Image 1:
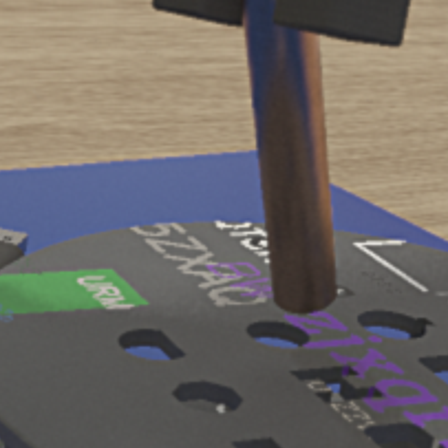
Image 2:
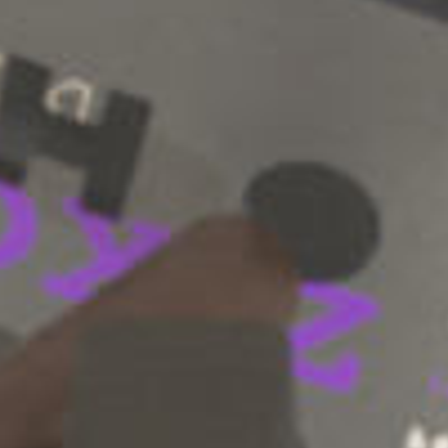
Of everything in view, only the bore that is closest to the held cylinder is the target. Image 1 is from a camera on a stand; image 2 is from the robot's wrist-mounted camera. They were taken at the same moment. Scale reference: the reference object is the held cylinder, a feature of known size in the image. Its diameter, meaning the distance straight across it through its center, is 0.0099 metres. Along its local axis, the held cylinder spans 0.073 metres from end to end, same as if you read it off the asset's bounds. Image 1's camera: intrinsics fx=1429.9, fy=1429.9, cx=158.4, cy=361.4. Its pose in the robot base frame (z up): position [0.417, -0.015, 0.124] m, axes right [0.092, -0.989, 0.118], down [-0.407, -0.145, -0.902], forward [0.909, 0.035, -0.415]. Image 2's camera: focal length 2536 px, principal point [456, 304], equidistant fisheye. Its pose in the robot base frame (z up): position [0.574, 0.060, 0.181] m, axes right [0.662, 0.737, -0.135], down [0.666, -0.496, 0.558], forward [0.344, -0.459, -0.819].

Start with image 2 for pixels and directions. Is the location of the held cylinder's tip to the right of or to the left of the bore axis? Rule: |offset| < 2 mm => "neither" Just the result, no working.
Left
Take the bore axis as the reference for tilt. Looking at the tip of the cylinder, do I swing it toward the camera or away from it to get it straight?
Toward
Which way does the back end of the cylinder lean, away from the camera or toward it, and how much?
Toward the camera, 19.9 degrees.
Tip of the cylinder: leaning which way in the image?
Right
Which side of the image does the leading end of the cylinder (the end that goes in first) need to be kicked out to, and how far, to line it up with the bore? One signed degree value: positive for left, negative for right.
8.6°
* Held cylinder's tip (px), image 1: [304, 293]
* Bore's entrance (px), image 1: [278, 333]
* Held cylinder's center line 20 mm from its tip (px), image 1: [295, 184]
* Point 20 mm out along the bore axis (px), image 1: [298, 213]
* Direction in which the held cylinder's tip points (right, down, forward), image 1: [0.14, 0.75, 0.65]
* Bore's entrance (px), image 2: [308, 223]
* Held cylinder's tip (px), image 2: [228, 286]
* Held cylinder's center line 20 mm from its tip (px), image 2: [145, 356]
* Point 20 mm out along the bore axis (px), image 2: [250, 394]
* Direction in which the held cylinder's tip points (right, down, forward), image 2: [0.16, -0.21, 0.96]
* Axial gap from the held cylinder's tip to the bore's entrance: 8.3 mm
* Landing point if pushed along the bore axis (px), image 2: [253, 219]
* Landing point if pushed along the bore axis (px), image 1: [296, 343]
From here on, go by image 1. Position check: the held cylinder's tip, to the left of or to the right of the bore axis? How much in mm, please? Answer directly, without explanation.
Right, 3.0 mm
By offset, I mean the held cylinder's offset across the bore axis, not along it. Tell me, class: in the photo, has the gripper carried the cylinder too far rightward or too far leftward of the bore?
It has carried it too far rightward.
